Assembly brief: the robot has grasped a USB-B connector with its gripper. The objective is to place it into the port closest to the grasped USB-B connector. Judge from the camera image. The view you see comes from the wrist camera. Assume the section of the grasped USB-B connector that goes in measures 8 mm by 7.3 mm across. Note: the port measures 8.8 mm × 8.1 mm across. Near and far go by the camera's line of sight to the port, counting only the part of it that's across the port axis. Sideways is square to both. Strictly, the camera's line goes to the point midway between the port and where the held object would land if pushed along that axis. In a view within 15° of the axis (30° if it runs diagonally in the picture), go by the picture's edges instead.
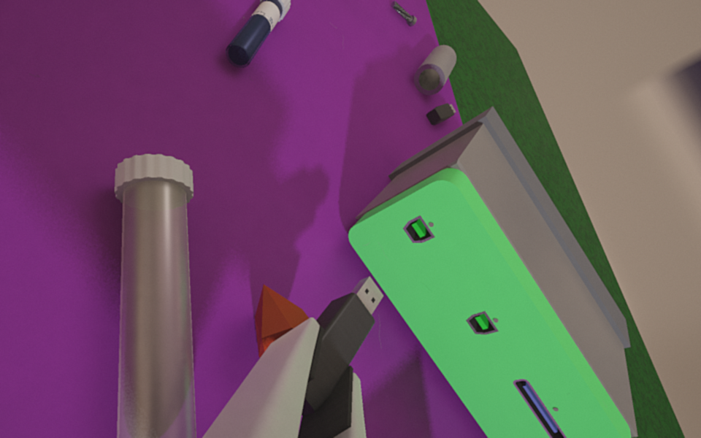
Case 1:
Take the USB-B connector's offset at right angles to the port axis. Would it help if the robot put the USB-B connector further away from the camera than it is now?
No
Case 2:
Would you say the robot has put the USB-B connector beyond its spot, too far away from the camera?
Yes
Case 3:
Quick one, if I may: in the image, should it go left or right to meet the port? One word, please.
right
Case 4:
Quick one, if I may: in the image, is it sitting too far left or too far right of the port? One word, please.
left
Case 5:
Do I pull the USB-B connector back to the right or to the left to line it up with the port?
right
